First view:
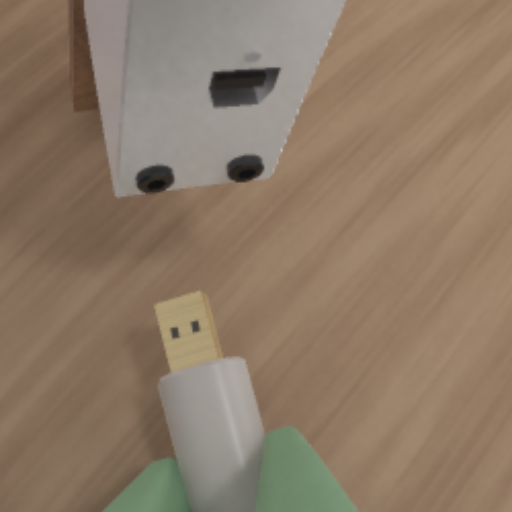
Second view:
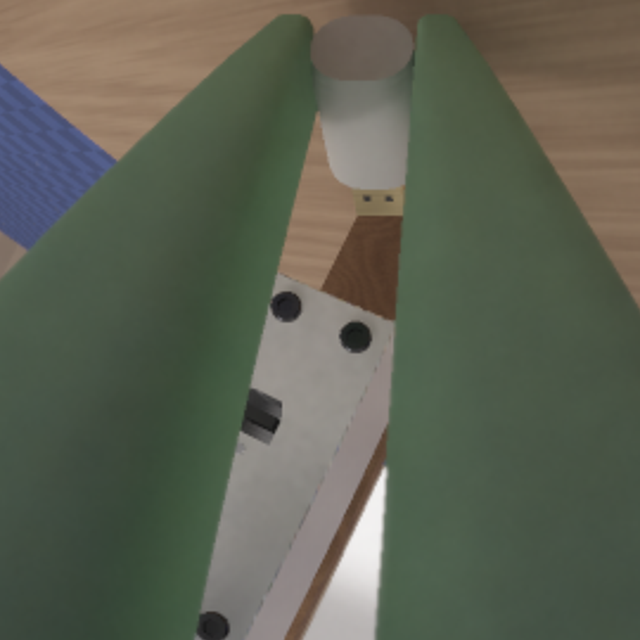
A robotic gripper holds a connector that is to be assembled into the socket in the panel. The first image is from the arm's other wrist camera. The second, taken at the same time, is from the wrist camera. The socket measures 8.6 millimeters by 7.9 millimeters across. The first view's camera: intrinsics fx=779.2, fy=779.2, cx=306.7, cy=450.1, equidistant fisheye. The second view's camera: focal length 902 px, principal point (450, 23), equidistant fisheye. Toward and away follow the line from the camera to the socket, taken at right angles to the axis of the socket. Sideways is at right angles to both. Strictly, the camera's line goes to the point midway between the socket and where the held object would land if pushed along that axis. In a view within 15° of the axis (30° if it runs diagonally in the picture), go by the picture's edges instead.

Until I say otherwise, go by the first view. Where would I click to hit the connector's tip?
(182, 299)
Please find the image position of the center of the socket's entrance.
(241, 88)
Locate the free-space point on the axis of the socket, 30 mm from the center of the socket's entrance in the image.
(299, 304)
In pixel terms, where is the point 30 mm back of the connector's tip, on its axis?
(228, 475)
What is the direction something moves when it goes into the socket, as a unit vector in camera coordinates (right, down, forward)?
[-0.24, -0.96, 0.13]
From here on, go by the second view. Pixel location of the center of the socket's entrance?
(256, 414)
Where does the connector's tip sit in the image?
(381, 198)
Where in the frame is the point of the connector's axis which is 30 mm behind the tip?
(366, 86)
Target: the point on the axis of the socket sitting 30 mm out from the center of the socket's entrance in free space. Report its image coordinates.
(211, 376)
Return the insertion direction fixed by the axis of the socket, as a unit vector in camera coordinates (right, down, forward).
[0.01, 0.57, 0.82]
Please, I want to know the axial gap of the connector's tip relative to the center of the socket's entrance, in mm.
11.6 mm
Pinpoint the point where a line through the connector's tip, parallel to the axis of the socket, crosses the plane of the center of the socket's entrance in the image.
(386, 223)
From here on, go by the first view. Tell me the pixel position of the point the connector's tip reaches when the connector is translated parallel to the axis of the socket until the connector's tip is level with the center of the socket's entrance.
(169, 237)
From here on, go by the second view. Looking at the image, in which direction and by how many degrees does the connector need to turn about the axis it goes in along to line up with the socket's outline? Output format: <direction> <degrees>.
clockwise 23
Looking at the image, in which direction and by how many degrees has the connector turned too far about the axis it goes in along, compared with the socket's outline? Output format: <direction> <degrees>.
counterclockwise 23
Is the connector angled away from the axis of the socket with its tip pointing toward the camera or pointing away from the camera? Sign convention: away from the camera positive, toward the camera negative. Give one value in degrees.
-7
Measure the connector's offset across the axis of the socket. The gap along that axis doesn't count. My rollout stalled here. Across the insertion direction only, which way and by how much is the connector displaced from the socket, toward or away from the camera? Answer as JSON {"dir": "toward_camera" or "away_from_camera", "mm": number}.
{"dir": "away_from_camera", "mm": 21.3}
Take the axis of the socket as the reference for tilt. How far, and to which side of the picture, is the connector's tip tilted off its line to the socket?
4° to the left
